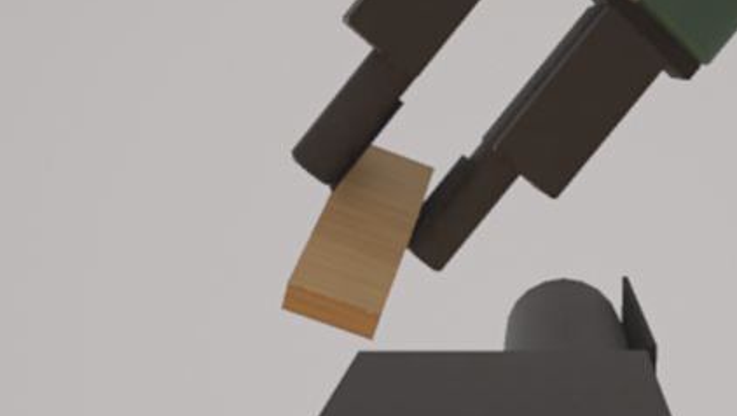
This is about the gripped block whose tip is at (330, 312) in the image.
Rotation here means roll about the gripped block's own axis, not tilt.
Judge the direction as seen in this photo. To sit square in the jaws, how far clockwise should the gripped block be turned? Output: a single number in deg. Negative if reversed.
23
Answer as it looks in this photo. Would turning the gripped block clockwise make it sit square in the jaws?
Yes
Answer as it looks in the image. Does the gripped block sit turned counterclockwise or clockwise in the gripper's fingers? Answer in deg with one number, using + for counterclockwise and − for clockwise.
23
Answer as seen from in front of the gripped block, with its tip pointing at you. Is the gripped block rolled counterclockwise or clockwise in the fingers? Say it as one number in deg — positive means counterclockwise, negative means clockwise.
23
